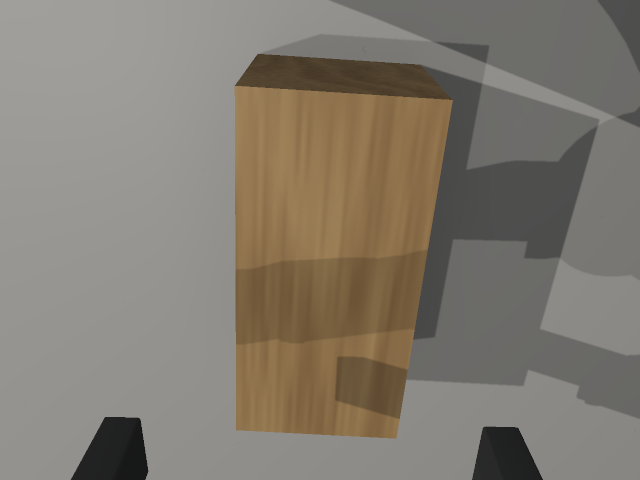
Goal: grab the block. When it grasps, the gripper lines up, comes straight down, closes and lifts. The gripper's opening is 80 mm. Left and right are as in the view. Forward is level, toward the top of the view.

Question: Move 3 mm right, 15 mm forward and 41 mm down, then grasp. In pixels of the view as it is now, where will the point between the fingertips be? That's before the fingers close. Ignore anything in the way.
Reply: (323, 305)

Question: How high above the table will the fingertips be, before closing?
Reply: 61 mm

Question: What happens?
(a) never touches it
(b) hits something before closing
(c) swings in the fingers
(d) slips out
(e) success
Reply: a

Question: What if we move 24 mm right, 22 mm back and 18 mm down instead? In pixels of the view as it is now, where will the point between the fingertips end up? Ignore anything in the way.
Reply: (395, 459)
